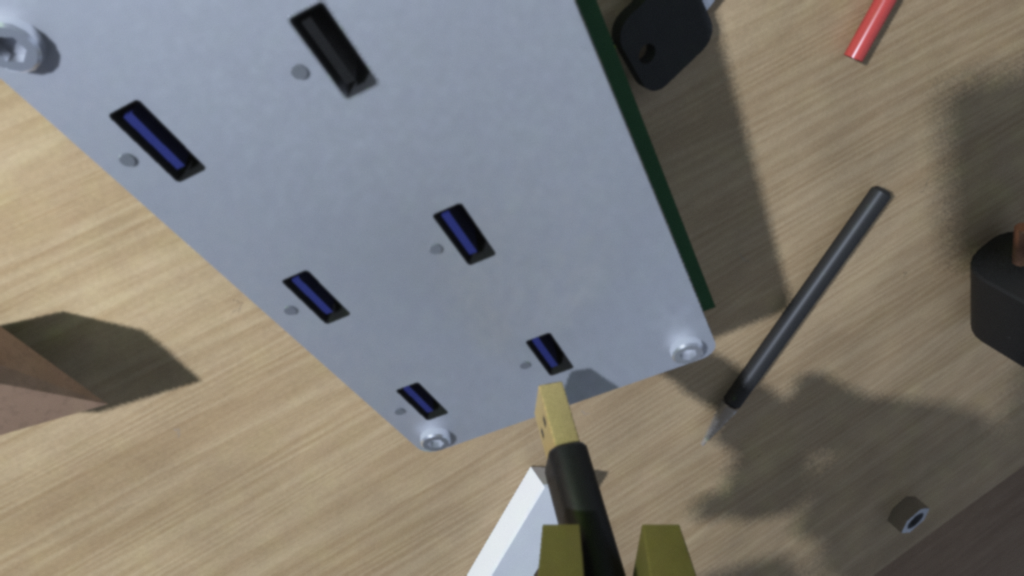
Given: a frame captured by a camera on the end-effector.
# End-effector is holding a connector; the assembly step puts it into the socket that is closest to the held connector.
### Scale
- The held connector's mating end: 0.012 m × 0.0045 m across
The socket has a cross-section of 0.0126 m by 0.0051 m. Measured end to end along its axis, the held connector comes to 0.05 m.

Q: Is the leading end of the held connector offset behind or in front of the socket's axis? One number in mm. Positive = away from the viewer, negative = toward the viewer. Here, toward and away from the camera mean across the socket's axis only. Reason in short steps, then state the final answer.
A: Tip at (547, 397), socket at (550, 354)
Gap along the axis ≈ 7.7 mm
Pushed straight in, it lands at (542, 364)
Its miss has a component of 8.3 px away from the viewer
Scale that way ≈ 3.18 px/mm
Offset = 8.3 / 3.18 = 2.6 mm
Answer: 2.6
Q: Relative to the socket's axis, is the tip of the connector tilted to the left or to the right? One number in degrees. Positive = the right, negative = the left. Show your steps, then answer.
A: Tip at (547, 397)
30 mm back along its center line: (593, 559)
If it were straight, that would be at (574, 552)
The difference has a component of 17.7 px to the right
At about 6.19 px/mm, that's 17.7 / 6.19 = 2.9 mm
Its rear end leans asin(2.9 / 30) = 6° that way, so its tip points to the left
Answer: -6
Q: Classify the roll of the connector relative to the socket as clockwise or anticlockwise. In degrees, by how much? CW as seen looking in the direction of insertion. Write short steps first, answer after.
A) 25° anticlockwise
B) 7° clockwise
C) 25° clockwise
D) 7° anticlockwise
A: Across its tip, its midline runs from (535, 399) to (559, 395)
Matched to the socket, that would run from (536, 401) to (558, 392)
So it's rolled about 25° clockwise
Answer: C
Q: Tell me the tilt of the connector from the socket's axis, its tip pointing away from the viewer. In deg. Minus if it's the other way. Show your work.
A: If it were straight, the connector would be seen about 55° from end-on
It's seen about 66° from end-on
Its rear end leans 66 - 55 = 11° away from the viewer, so its tip points toward the viewer
Answer: -11
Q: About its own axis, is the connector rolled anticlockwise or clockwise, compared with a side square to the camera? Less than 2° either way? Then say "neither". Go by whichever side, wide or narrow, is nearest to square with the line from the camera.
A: clockwise
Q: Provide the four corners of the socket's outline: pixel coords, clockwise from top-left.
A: (524, 341), (549, 332), (574, 367), (550, 376)
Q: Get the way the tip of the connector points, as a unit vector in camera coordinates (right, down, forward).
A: [-0.22, -0.81, 0.54]
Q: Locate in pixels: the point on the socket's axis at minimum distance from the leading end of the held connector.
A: (556, 387)
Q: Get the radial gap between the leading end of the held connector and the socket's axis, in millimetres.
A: 3.2
